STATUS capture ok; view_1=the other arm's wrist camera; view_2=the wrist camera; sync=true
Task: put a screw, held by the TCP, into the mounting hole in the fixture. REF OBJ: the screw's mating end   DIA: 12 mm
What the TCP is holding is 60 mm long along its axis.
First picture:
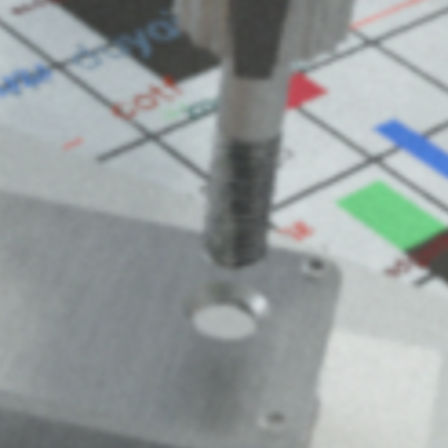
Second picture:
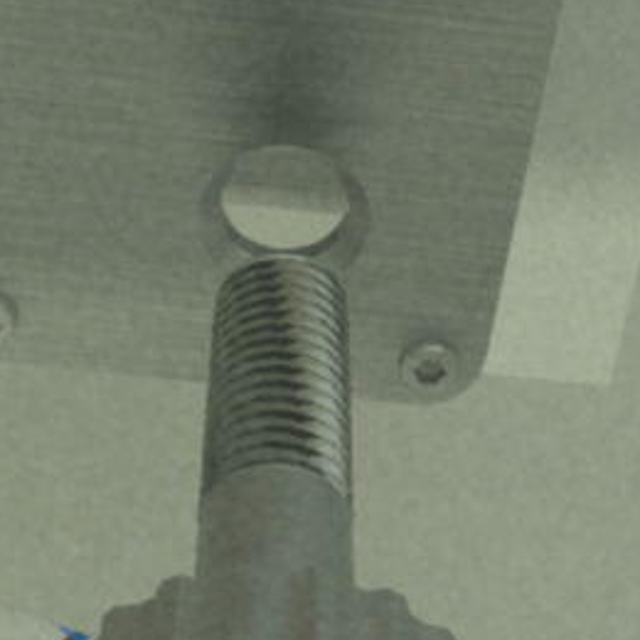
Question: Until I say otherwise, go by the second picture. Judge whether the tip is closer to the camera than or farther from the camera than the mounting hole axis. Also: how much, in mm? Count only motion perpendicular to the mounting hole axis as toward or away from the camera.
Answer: farther, 0.1 mm
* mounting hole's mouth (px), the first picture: (226, 309)
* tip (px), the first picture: (233, 252)
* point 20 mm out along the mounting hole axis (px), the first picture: (236, 225)
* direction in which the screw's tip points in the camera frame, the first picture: [-0.07, 0.76, 0.65]
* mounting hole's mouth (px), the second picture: (284, 220)
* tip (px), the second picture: (281, 305)
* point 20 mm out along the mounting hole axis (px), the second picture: (280, 344)
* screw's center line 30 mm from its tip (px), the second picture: (275, 533)
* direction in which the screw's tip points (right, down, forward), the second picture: [0.02, -0.53, 0.84]
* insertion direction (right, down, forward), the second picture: [0.02, -0.53, 0.85]
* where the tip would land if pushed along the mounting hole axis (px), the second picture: (283, 221)
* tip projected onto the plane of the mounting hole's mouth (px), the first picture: (226, 309)
